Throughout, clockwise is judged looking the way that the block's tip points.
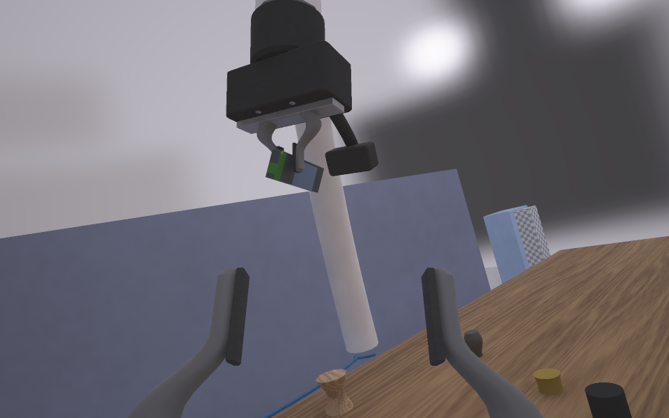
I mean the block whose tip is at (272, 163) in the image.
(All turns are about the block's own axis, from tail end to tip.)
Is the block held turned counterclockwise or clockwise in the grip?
counterclockwise

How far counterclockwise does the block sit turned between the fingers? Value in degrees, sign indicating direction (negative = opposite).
+18
